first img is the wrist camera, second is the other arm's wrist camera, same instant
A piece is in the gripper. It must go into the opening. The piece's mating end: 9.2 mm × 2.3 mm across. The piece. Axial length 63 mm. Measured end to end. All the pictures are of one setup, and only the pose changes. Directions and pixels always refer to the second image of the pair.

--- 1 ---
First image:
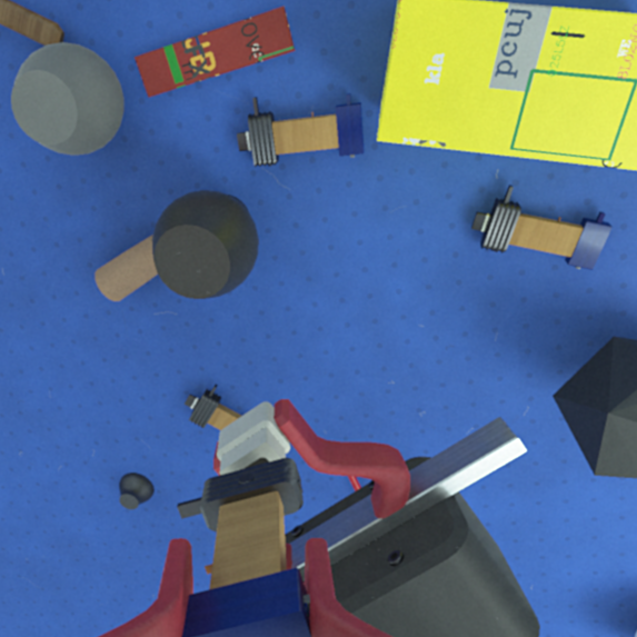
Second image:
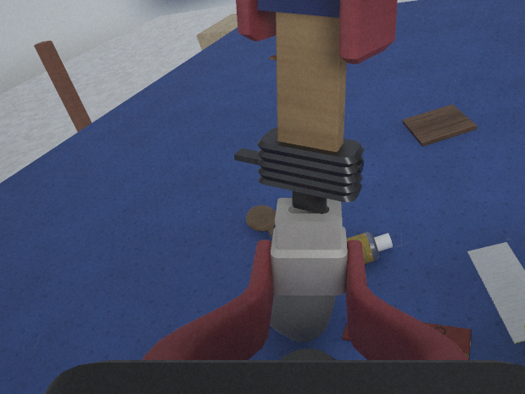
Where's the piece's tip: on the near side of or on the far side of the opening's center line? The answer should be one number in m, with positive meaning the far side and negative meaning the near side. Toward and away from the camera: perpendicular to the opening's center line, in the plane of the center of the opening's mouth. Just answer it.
0.000
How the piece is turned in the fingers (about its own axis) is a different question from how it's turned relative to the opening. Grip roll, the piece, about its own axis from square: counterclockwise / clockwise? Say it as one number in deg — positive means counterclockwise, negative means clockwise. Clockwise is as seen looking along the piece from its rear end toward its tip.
16.8
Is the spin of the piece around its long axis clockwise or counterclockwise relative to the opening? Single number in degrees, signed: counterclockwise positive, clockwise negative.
-19.5
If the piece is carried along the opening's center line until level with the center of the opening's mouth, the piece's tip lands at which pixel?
(309, 209)
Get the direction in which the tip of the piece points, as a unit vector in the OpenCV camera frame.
[-0.02, 0.94, 0.35]
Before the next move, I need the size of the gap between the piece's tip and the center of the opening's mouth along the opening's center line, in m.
0.000 m

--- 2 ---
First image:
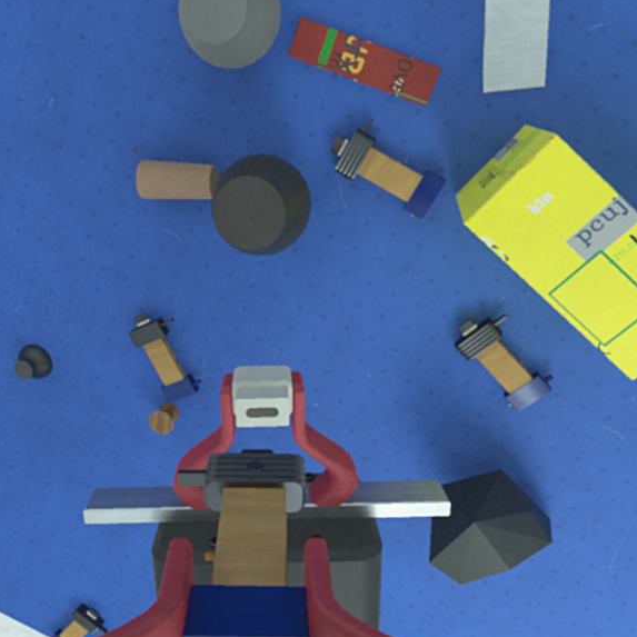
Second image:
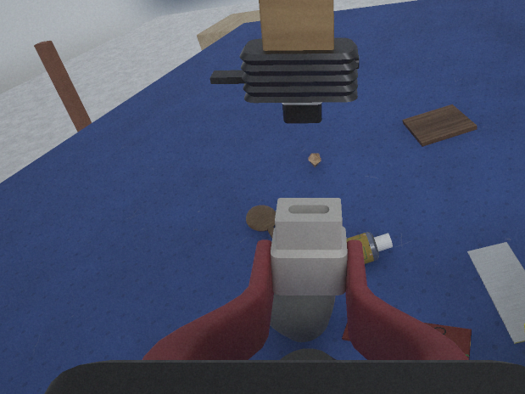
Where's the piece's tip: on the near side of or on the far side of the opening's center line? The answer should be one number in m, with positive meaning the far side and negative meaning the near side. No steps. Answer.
0.001
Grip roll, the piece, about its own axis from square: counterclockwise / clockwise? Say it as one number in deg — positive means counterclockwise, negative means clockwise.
0.1
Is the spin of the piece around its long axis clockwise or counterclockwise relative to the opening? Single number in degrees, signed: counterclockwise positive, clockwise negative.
-1.6
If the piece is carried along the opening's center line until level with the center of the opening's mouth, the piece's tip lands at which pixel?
(304, 207)
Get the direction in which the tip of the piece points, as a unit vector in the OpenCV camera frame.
[0.02, 0.89, 0.45]
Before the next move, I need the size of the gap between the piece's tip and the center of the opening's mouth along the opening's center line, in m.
0.025 m

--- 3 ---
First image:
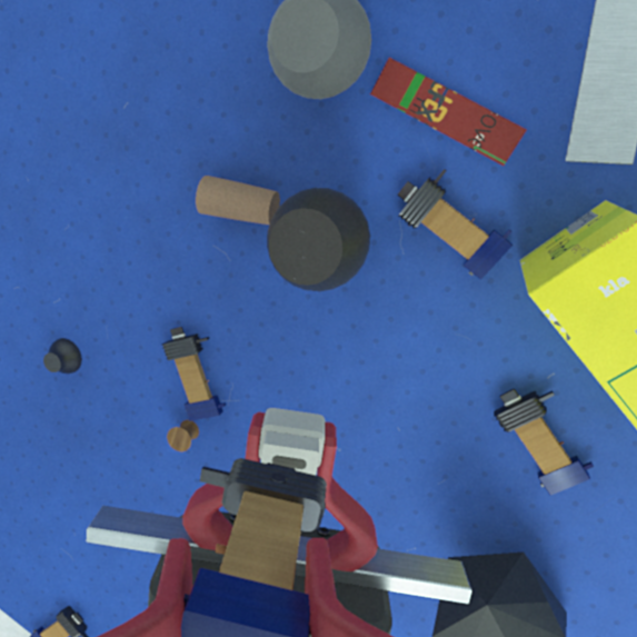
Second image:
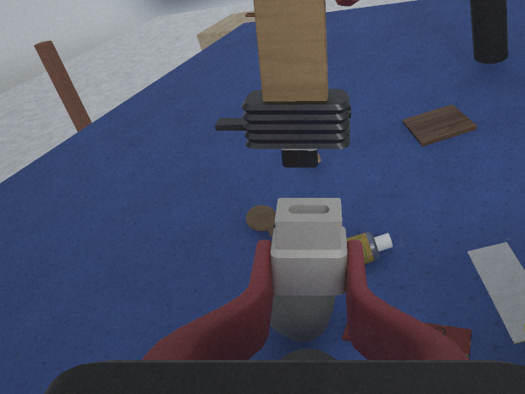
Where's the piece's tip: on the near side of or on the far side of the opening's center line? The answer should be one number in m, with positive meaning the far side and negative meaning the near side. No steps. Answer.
0.004
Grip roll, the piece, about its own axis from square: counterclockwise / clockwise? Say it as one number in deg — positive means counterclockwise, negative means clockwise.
-10.3
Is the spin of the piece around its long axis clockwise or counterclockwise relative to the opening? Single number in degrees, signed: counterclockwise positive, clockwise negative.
-3.9
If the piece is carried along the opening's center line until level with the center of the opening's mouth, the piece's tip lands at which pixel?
(300, 200)
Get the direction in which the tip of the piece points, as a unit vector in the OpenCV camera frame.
[0.04, 0.92, 0.38]
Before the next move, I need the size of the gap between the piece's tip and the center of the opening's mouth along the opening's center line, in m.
0.011 m

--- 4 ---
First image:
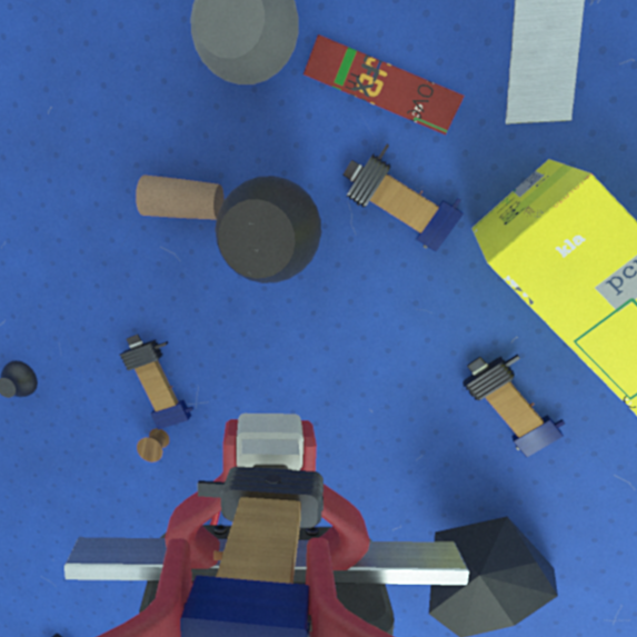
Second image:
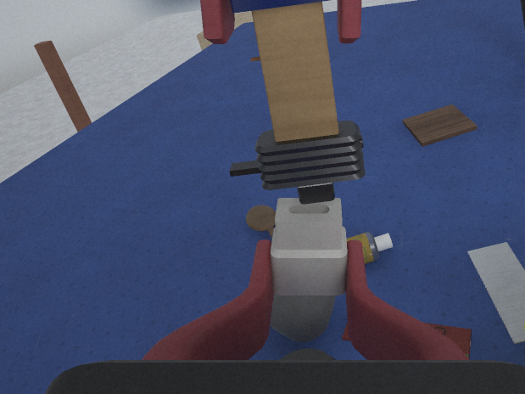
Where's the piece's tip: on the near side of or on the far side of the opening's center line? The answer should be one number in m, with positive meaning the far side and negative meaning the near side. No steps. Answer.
0.001
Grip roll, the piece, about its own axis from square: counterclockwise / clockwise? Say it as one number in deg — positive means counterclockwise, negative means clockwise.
-0.2
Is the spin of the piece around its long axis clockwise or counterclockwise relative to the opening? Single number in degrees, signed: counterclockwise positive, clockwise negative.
1.1
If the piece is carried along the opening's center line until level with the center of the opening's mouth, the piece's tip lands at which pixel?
(317, 207)
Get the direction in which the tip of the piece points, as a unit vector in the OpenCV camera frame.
[0.13, 0.93, 0.34]
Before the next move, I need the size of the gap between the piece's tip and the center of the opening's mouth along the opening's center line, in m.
0.002 m

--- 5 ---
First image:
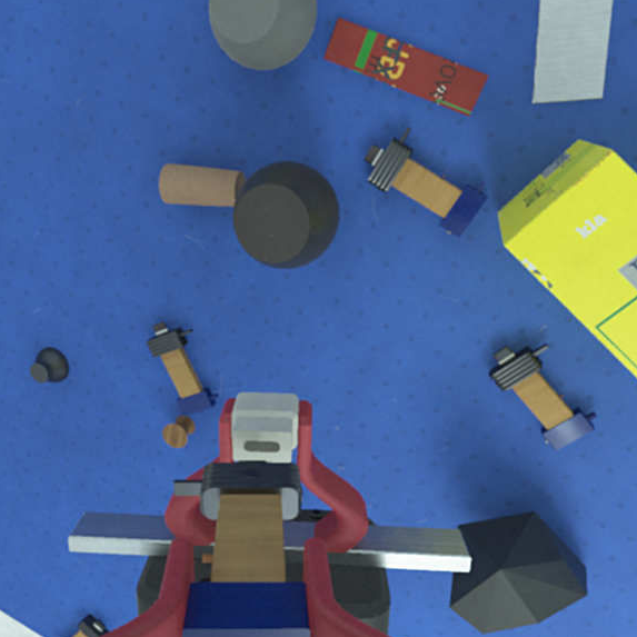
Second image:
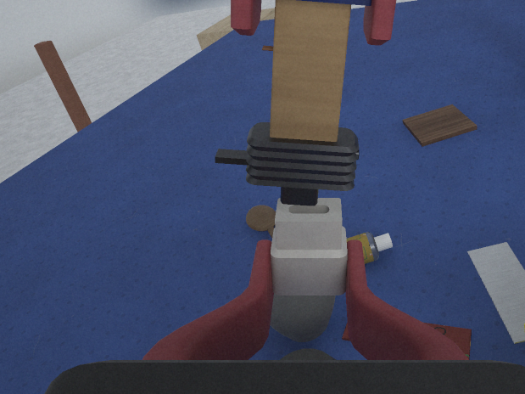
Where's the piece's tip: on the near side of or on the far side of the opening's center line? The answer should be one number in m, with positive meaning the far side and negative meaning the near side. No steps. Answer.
-0.003
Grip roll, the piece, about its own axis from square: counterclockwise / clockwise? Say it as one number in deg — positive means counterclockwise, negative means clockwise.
0.0
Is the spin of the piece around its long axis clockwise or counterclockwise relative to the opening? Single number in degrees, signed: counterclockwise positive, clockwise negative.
0.0
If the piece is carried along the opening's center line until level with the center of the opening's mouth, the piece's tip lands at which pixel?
(299, 216)
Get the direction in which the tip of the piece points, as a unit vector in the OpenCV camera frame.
[-0.08, 0.92, 0.38]
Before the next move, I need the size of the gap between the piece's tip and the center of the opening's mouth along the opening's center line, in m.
0.004 m
